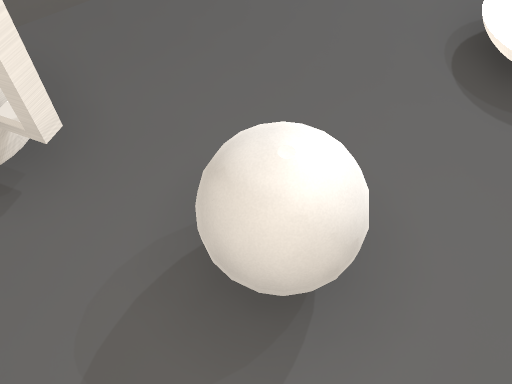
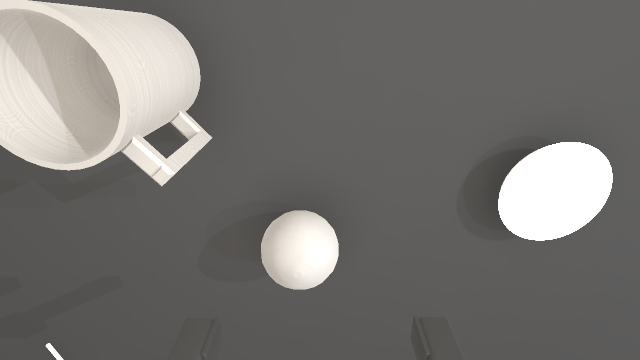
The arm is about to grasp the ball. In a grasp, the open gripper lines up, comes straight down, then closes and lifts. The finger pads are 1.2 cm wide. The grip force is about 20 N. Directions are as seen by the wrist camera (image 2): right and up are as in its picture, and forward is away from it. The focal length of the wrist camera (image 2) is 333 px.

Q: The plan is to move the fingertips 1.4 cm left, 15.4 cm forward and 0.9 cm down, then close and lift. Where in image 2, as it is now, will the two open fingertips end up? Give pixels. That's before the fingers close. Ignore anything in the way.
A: (258, 258) and (345, 257)

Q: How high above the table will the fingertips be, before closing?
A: 2.5 cm

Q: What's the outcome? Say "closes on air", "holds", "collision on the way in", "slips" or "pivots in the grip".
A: holds
